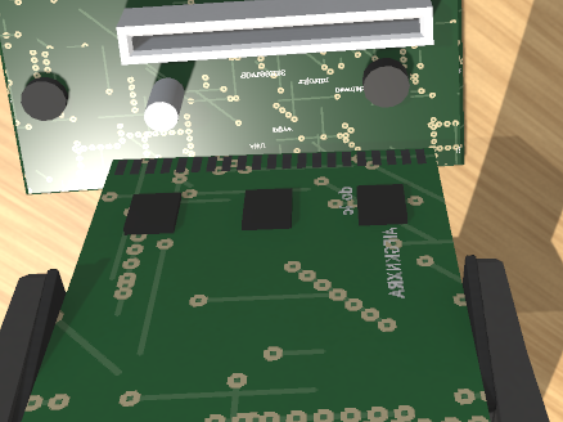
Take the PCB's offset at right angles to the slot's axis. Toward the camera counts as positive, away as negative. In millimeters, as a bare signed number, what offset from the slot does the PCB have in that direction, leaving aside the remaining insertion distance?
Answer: -8.1

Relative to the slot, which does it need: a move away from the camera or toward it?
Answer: toward

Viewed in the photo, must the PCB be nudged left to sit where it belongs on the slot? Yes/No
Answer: Yes

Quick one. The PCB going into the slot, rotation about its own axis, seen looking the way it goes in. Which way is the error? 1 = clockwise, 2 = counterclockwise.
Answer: 1

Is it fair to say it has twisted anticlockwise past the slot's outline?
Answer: No

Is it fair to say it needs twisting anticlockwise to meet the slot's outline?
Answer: Yes
